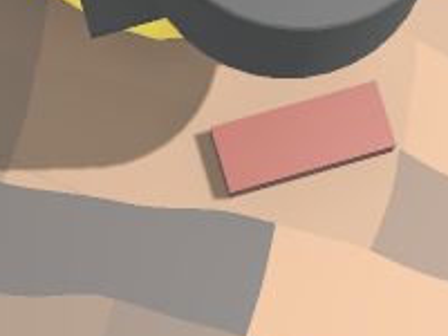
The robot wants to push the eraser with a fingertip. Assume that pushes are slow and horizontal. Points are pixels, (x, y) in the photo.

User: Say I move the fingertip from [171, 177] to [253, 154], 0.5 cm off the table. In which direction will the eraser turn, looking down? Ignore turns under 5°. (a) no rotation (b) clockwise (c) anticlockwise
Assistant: a

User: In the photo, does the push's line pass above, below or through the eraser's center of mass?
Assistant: Through it

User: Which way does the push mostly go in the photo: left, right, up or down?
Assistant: right
